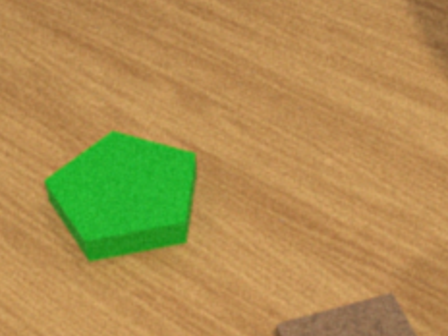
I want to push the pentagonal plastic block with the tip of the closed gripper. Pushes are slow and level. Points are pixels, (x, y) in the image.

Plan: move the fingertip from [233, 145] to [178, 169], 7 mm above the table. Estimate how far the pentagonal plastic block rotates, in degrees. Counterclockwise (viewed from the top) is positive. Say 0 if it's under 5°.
0
